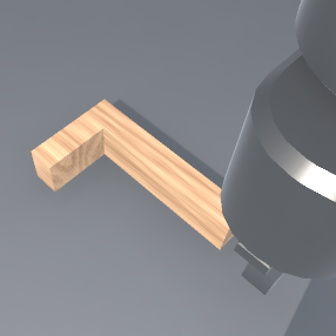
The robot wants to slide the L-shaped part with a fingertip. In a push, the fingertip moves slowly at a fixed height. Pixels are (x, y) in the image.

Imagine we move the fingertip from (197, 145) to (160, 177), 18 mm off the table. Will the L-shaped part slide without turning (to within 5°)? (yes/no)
no
